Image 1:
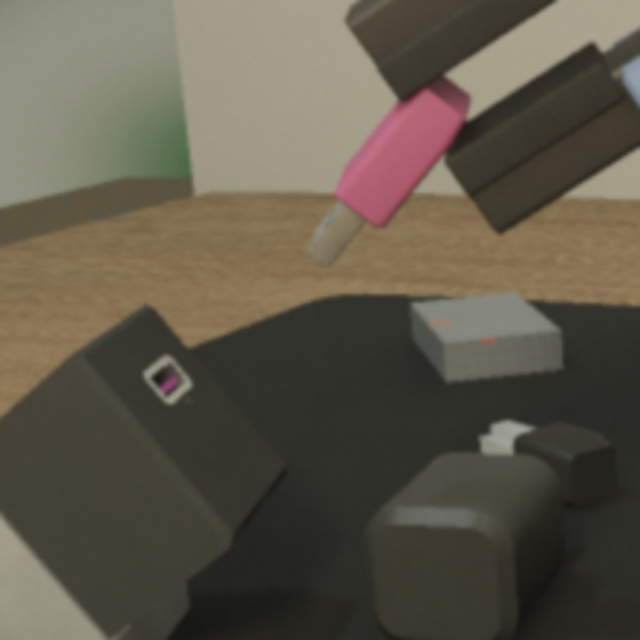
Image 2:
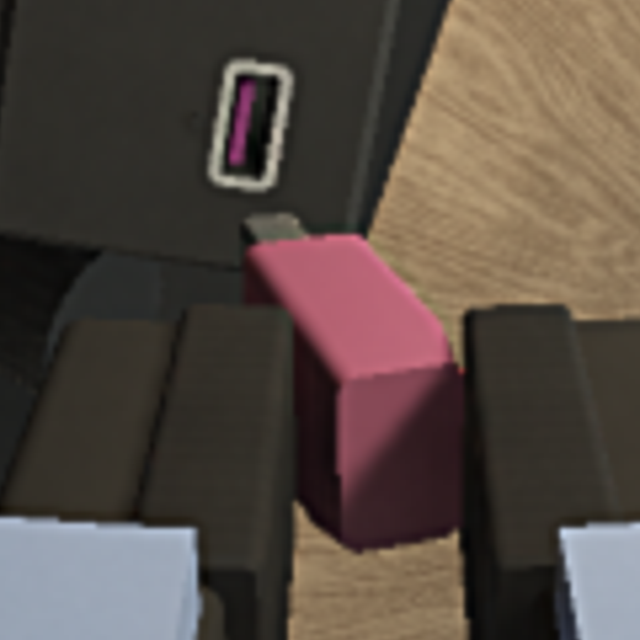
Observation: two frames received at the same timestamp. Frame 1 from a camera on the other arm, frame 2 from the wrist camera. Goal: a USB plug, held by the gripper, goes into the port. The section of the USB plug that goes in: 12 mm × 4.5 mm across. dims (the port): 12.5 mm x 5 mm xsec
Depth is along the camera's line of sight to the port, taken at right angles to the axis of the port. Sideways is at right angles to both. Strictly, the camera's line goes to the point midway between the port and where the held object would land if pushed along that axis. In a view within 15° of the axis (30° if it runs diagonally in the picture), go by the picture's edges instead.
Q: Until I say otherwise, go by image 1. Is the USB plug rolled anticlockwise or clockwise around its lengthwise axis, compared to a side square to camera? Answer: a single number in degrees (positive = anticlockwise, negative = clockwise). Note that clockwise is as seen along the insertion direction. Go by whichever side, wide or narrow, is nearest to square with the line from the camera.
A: 6

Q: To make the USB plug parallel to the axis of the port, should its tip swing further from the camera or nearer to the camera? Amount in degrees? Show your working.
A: If it were straight, the USB plug would be seen about 74° from end-on
It's seen about 68° from end-on
Its back end leans 74 - 68 = 6° nearer to the camera, so its tip points further from the camera
So: 6 deg nearer

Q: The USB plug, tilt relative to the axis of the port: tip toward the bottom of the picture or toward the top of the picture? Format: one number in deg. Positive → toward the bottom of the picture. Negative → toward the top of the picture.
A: 11

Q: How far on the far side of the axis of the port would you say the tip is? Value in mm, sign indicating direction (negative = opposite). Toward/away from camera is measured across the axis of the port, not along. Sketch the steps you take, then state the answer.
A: Image 1: tip at (321, 249), port at (168, 379)
Image 2: tip at (267, 277), port at (250, 126)
Let g be the gap along the axis, d the offset away from image 1's camera, and s the offset downward in image 1
s ≈ -0.3 mm
In image 1 it looks 34.4 mm out along the axis: 0.92 g + 0.39 d = 34.4
In image 2 it looks 13.6 mm out along the axis: 0.35 g + 0.91 d - 0.23 s = 13.6
Solving: g = 37.1 mm, d = 0.6 mm
So: 0.6

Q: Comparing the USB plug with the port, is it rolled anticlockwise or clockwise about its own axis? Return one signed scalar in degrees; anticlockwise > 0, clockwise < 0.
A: 10

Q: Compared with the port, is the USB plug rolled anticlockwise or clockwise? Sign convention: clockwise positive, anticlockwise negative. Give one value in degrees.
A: -10
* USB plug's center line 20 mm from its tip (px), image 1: (390, 163)
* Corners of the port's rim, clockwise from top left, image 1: (148, 377), (169, 360), (187, 381), (166, 399)
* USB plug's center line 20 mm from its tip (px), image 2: (333, 368)
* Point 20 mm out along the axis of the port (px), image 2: (257, 196)
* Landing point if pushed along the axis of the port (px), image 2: (252, 132)
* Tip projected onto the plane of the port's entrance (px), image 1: (168, 377)

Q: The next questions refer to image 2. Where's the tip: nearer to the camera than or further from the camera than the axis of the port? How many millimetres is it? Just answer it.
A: 0.7 mm further
